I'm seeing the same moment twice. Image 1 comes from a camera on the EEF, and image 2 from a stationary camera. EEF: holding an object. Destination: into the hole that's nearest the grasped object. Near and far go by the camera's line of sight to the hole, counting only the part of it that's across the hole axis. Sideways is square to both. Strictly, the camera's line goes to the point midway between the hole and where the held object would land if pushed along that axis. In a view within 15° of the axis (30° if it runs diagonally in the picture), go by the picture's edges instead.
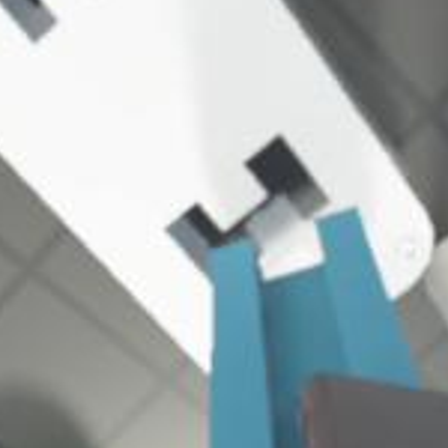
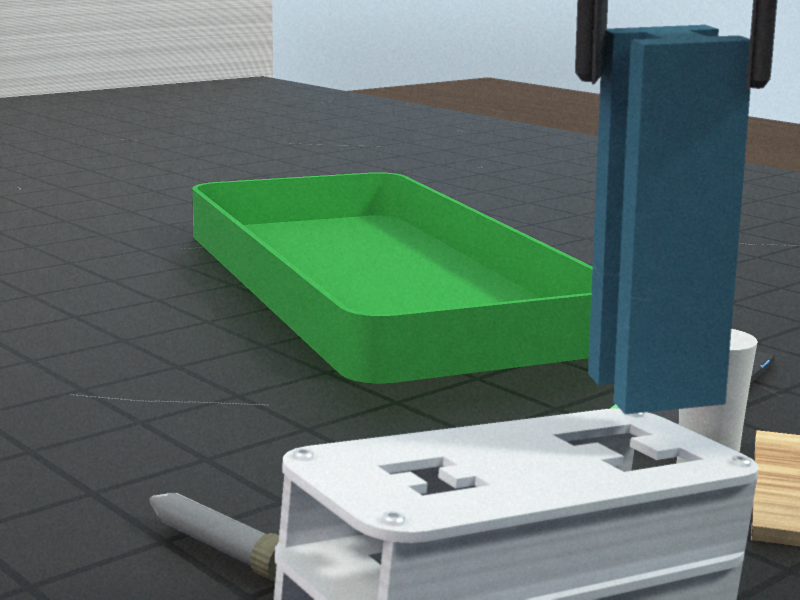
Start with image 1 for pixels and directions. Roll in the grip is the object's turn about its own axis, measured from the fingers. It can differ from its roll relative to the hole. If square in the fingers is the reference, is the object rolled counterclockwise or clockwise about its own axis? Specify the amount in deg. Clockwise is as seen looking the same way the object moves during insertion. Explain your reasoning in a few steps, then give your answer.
Across its tip, its midline runs from [232, 319] to [374, 276]
Square in the fingers, that would run from [230, 285] to [373, 310]
So it's rolled about 28° counterclockwise
So: 28 deg counterclockwise

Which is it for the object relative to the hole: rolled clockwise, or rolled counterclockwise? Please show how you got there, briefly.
Across its tip, its midline runs from [232, 319] to [374, 276]
Matched to the hole, that would run from [244, 340] to [363, 253]
So it's rolled about 21° clockwise
So: Clockwise

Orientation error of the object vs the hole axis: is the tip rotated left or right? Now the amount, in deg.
4 deg right

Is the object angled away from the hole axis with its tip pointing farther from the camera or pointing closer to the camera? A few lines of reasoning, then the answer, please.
If it were straight, the object would be seen about 29° from end-on
It's seen about 22° from end-on
Its back end leans 29 - 22 = 7° closer to the camera, so its tip points farther from the camera
So: Farther

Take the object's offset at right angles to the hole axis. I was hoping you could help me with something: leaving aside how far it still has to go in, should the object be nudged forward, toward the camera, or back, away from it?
forward

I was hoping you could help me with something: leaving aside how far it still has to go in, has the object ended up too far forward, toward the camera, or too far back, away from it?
back

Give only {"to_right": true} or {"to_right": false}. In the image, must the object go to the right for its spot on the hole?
{"to_right": false}

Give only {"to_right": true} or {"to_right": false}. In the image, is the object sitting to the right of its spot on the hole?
{"to_right": true}
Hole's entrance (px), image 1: [263, 236]
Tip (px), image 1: [302, 297]
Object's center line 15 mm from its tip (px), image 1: [309, 336]
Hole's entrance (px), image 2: [627, 446]
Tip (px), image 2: [654, 388]
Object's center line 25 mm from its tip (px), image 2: [661, 281]
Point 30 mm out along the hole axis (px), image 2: [646, 315]
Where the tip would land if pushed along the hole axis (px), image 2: [646, 442]
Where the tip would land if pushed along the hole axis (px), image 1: [289, 262]
